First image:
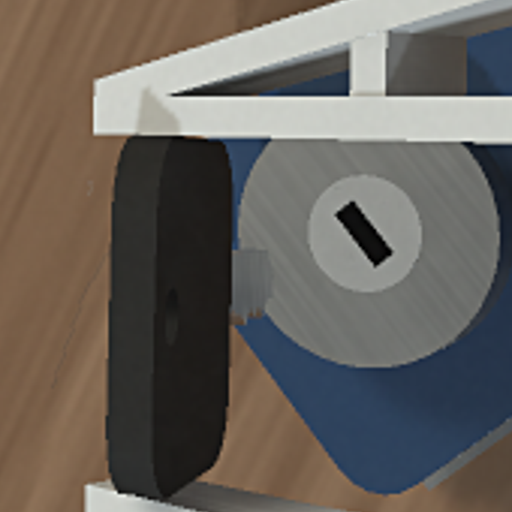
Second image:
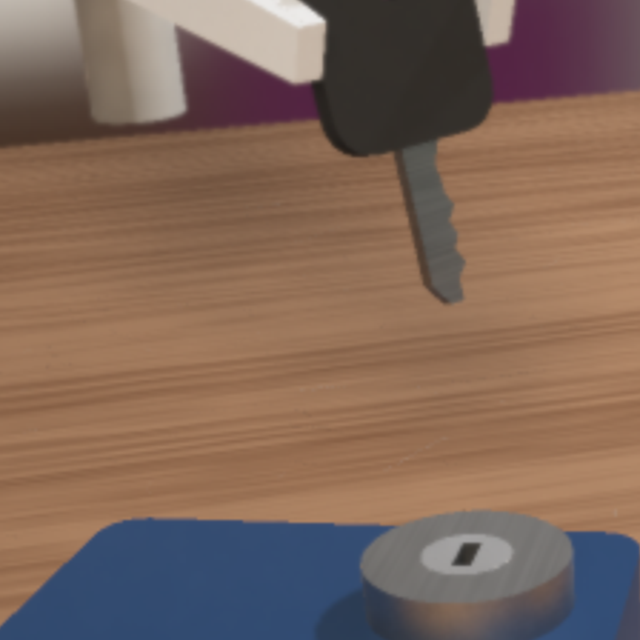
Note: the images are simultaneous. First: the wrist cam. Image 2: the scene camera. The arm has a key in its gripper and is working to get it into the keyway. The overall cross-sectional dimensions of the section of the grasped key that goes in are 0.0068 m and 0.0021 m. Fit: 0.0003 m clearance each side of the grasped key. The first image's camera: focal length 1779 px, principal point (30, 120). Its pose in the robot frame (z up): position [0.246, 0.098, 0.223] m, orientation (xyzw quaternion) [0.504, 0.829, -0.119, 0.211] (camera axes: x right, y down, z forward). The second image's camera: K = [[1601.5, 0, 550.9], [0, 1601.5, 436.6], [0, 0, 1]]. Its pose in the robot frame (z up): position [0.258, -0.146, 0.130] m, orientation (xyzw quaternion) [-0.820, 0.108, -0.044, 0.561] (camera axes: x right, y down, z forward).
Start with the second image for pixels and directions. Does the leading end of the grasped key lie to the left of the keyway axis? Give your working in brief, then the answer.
Tip at (453, 301), keyway at (466, 554)
Gap along the axis ≈ 35.6 mm
Pushed straight in, it lands at (471, 546)
Its miss has a component of 5.8 px to the right
Scale that way ≈ 7.19 px/mm
Offset = 5.8 / 7.19 = 0.8 mm
Answer: no
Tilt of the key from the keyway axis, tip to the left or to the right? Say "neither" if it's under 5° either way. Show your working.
Tip at (453, 301)
30 mm back along its center line: (402, 73)
If it were straight, that would be at (436, 71)
The difference has a component of 34.4 px to the left
At about 7.96 px/mm, that's 34.4 / 7.96 = 4.3 mm
Its back end leans asin(4.3 / 30) = 8° that way, so its tip points to the right
Answer: right
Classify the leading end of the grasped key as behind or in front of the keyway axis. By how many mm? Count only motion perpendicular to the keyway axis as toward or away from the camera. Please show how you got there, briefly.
The second image: tip at (453, 301), keyway at (466, 554)
The first image: tip at (261, 285), keyway at (364, 233)
Let g be the gap along the axis, d the offset away from the second image's camera, and s the offset to the right in the second image
s ≈ 0.8 mm
In the second image it looks 33.2 mm out along the axis: 0.9 g + 0.43 d = 33.2
In the first image it looks 2.4 mm across the axis (down is positive): 0.77 d + 0.63 s = 2.4
Solving: g = 35.7 mm, d = 2.5 mm
Answer: behind, 2.5 mm
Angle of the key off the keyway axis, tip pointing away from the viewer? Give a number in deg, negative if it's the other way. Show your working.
If it were straight, the key would be seen about 74° from end-on
It's seen about 80° from end-on
Its back end leans 80 - 74 = 6° away from the viewer, so its tip points toward the viewer
Answer: -6
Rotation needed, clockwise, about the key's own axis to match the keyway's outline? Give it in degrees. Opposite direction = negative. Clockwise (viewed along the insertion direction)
-40
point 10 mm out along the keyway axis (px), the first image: (334, 240)
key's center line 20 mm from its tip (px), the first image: (214, 297)
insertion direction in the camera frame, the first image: [0.47, -0.02, 0.88]
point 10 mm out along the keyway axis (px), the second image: (461, 487)
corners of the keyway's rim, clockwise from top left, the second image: (463, 542), (481, 543), (470, 566), (451, 565)
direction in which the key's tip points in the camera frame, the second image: [0.20, 0.94, 0.27]
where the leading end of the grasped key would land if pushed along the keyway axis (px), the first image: (378, 253)
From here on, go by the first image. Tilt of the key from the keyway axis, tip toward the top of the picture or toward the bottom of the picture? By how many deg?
0°
